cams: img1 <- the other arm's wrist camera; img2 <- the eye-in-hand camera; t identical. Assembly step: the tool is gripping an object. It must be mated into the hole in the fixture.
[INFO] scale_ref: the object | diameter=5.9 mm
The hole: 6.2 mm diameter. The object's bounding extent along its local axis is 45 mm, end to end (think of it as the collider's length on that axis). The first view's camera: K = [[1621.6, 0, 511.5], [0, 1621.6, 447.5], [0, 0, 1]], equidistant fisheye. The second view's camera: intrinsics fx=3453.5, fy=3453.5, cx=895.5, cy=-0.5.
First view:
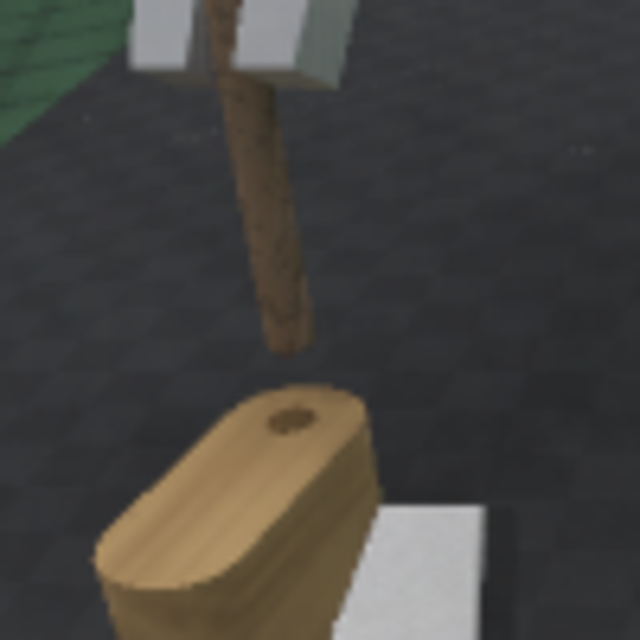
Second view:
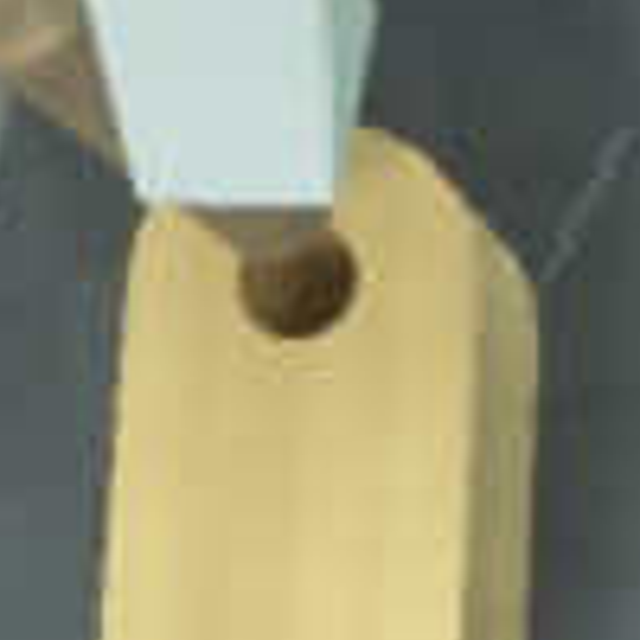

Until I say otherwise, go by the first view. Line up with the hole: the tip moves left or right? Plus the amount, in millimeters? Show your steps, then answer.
Tip at x=292, y=343, hole at x=291, y=420
Gap along the axis ≈ 9.1 mm
Pushed straight in, it lands at x=304, y=411
Its miss has a component of 15.4 px right
Scale that way ≈ 8.39 px/mm
Offset = 15.4 / 8.39 = 1.8 mm
Answer: left, 1.8 mm
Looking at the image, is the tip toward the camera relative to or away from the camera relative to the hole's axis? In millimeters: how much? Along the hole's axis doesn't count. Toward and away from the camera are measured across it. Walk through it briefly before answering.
The first view: tip at x=292, y=343, hole at x=291, y=420
The second view: tip at x=273, y=201, hole at x=297, y=279
Let g be the gap along the axis, d the offset away from the first view's camera, and s the offset to the right in the first view
s ≈ 1.8 mm
In the first view it looks 8.8 mm out along the axis: 0.88 g + 0.48 d = 8.8
In the second view it looks 3.2 mm out along the axis: 0.25 g + 0.91 d - 0.33 s = 3.2
Solving: g = 9.1 mm, d = 1.7 mm
Answer: away, 1.7 mm
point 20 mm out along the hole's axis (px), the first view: x=261, y=267
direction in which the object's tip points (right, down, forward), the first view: [0.10, 0.85, 0.51]
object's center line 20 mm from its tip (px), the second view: x=173, y=118
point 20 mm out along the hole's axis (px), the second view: x=205, y=210
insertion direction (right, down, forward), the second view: [0.04, 0.23, 0.97]
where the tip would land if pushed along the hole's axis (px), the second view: x=311, y=233
